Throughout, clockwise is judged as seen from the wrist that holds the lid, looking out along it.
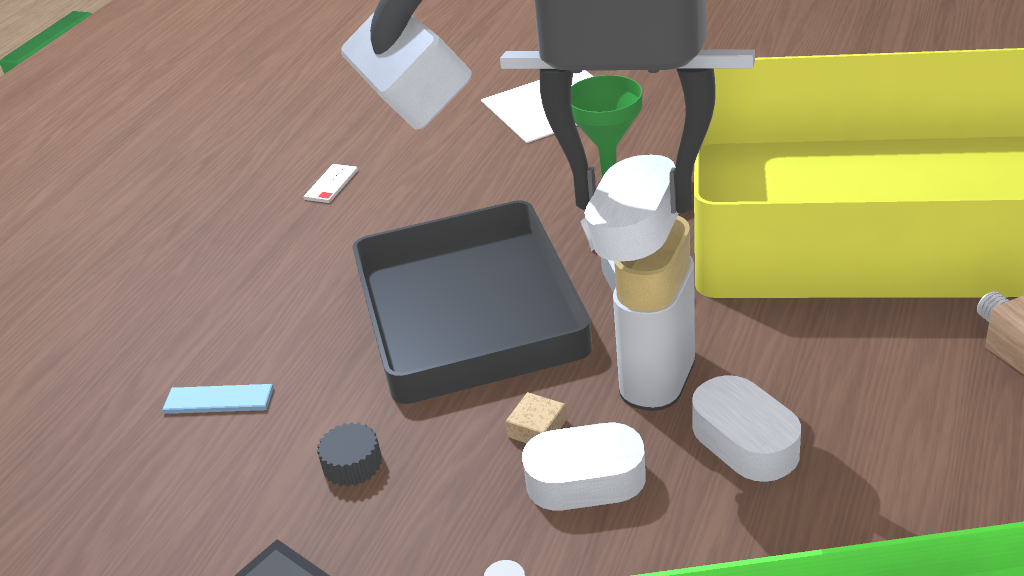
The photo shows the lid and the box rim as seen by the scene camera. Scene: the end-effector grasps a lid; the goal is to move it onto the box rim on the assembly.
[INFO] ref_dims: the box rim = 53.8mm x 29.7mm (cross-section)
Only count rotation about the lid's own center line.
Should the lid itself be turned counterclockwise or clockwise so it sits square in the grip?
counterclockwise
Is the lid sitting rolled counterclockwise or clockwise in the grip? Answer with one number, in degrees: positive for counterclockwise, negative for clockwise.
-7
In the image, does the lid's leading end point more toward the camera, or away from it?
away
